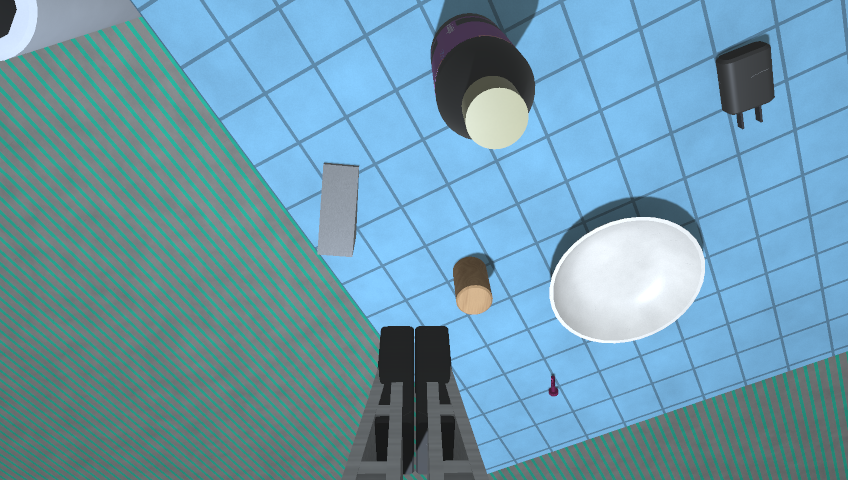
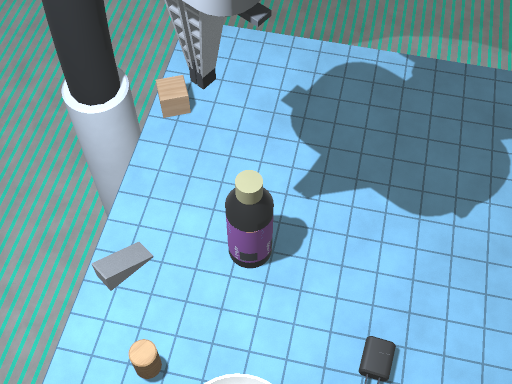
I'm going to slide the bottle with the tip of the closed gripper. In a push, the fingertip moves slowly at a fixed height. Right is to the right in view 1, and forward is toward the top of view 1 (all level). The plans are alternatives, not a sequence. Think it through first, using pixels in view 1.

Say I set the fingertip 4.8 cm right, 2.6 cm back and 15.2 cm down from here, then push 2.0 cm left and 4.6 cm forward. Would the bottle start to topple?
Center of mass: [477, 75]
Path: [508, 183] to [473, 93]
The push is 12.7 cm up, and the edge of the base is 2.6 cm past the center of mass.
Tipping takes table friction over about 0.2, and most tables have more.
Answer: Yes.

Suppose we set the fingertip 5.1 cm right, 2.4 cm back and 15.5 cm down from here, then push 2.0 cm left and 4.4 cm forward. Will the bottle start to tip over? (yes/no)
Center of mass: [477, 75]
Path: [512, 178] to [478, 92]
The push is 12.5 cm up, and the edge of the base is 2.6 cm past the center of mass.
Tipping takes table friction over about 0.2, and most tables have more.
Answer: yes
